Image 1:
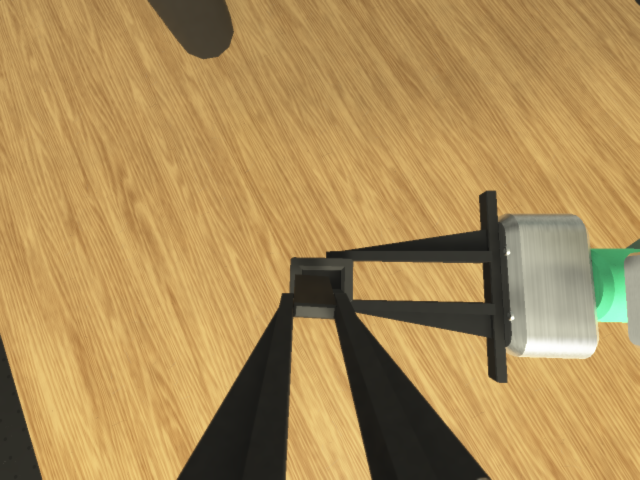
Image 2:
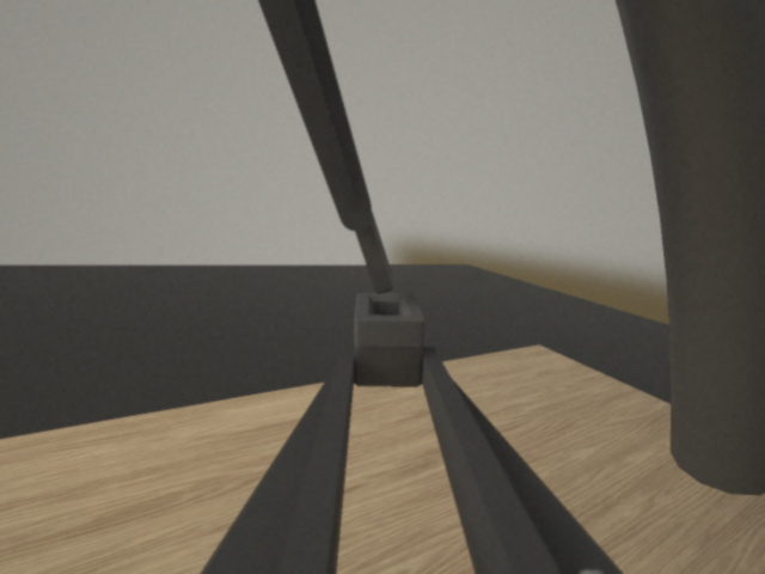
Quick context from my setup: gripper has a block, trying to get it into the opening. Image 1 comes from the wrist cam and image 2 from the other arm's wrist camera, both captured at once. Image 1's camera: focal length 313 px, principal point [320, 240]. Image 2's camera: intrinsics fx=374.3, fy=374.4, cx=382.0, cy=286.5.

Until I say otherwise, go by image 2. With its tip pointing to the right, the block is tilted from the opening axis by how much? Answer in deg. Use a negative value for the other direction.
19
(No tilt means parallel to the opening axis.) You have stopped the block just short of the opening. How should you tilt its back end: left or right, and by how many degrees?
Right, 19°
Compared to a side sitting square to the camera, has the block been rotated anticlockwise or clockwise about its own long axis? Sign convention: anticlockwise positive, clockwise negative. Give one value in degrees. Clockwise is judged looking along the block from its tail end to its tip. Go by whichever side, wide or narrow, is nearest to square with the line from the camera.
-7
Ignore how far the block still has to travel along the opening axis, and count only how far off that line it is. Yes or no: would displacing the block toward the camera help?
Yes
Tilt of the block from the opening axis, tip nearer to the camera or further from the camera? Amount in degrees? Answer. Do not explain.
Further, 6°
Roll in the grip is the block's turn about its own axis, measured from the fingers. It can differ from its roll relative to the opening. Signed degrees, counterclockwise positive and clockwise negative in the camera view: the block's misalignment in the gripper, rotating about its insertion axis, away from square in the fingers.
-4°
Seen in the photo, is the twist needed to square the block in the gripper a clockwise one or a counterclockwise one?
It's a counterclockwise twist.
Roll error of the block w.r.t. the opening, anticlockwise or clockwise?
Clockwise
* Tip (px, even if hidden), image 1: [311, 280]
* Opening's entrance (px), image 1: [321, 279]
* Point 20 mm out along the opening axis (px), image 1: [321, 278]
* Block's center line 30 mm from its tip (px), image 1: [314, 303]
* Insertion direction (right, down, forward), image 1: [0.01, 0.14, 0.99]
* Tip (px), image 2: [385, 285]
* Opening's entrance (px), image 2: [387, 304]
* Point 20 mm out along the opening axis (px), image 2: [389, 249]
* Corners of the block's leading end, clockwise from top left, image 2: [380, 280], [390, 277], [390, 290], [379, 294]
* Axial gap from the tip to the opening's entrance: 5.8 mm
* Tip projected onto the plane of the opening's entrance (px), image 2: [385, 300]
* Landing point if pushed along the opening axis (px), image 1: [311, 280]
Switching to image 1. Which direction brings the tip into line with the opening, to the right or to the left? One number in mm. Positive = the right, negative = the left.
5.2
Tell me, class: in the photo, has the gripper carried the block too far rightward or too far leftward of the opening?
It has carried it too far leftward.
